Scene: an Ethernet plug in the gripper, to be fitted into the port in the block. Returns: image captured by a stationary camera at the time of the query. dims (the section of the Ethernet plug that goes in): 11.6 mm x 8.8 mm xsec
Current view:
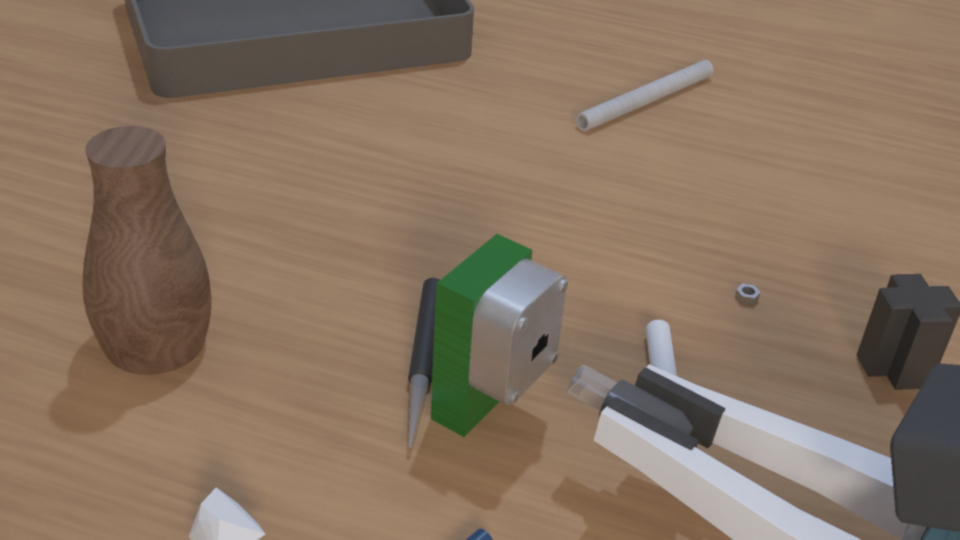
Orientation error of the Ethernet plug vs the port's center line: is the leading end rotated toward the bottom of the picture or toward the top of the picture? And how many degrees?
up, 2°

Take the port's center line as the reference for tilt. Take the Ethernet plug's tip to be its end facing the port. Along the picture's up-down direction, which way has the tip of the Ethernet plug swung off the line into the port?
Upward

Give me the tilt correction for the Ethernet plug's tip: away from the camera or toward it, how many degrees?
Away from the camera, 5°

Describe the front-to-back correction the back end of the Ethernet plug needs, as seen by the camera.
Leaning toward the camera

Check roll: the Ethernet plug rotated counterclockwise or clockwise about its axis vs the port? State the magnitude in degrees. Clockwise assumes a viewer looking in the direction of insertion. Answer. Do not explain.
clockwise, 7°

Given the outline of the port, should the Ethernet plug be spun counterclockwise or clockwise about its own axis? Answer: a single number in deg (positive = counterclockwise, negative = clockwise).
7

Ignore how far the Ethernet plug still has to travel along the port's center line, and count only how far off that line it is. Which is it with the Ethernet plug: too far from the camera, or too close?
Too close to the camera, 4.3 mm.

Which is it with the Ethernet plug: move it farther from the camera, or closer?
Move it farther from the camera, 4.3 mm.

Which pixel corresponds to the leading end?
(575, 378)

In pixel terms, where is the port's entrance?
(539, 347)

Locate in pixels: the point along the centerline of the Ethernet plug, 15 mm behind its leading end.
(610, 397)

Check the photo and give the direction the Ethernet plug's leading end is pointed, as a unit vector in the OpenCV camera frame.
[-0.83, -0.44, 0.35]

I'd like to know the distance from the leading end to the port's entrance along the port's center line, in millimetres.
19.9 mm

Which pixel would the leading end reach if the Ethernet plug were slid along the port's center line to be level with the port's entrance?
(531, 356)
